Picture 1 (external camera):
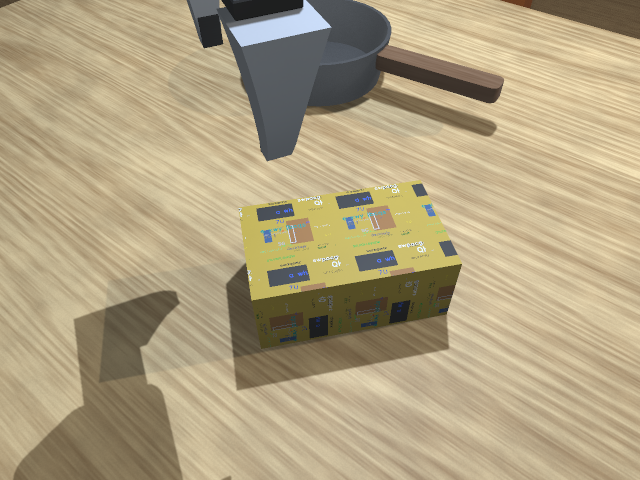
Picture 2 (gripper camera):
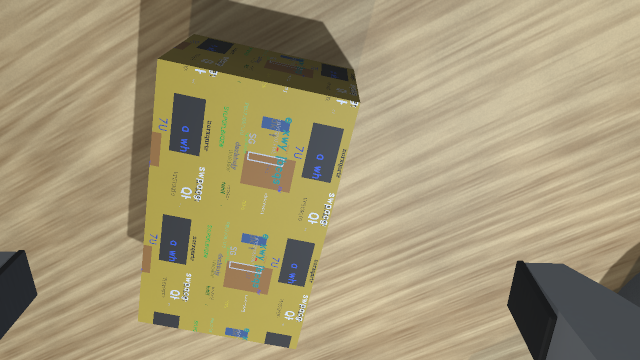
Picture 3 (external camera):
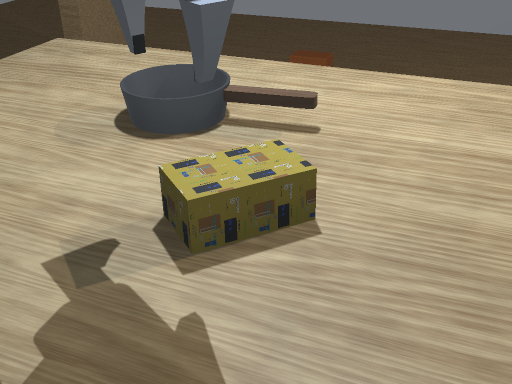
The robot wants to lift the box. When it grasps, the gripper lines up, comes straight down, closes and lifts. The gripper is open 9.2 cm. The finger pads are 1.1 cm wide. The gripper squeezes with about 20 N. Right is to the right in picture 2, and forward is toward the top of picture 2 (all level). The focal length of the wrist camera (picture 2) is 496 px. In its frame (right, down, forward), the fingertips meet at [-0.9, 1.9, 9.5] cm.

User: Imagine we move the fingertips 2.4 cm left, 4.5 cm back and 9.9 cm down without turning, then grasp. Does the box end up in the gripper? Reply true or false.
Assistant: true

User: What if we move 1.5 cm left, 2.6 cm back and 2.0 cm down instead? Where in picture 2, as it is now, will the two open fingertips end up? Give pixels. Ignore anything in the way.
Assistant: [40, 307] and [405, 315]
